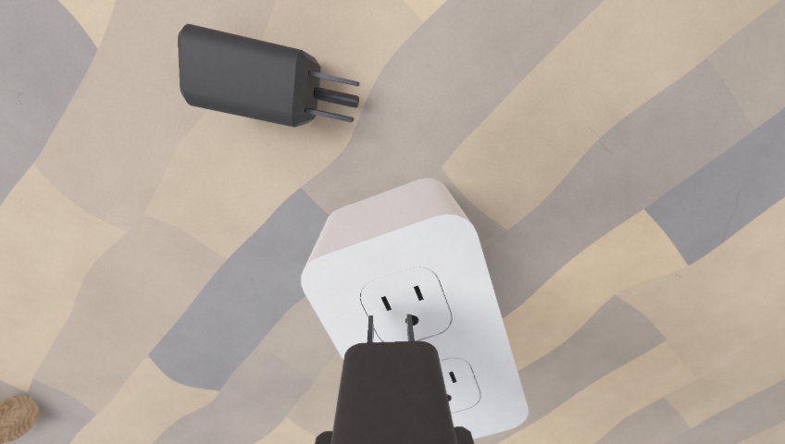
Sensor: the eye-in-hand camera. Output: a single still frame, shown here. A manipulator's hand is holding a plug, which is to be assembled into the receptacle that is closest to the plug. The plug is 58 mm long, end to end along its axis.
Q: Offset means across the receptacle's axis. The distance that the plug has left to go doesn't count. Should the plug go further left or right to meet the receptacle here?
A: right

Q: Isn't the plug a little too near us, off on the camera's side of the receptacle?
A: No

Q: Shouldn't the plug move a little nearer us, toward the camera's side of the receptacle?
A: Yes

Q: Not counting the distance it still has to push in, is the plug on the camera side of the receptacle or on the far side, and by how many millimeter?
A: On the far side, 1.4 mm.

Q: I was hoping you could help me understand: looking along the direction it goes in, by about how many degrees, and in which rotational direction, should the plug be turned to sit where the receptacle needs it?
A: 19.1° counterclockwise

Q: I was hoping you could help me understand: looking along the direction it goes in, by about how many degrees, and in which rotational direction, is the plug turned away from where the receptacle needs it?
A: 19.1° clockwise
